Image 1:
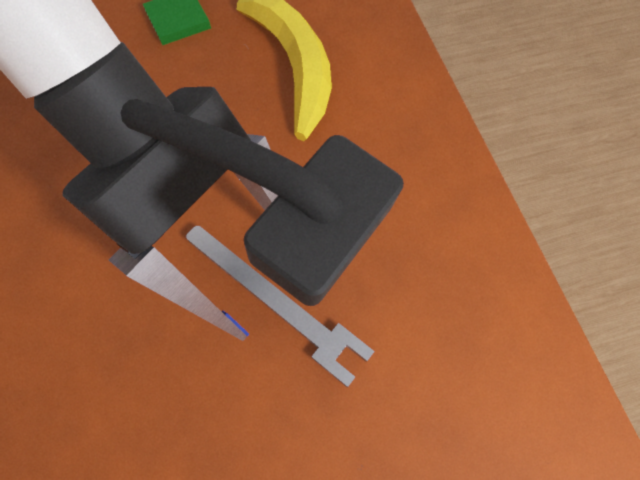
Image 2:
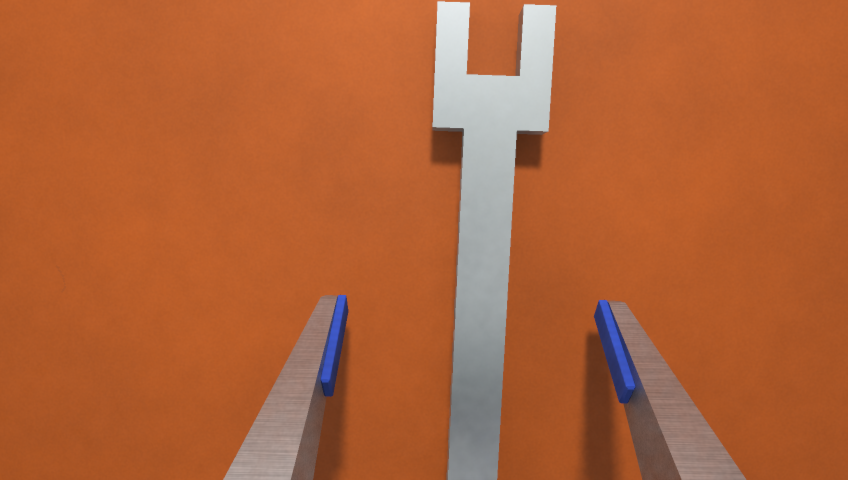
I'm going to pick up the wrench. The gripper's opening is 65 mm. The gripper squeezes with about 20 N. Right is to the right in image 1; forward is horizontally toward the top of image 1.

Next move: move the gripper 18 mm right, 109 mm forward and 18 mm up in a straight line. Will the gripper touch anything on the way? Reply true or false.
false
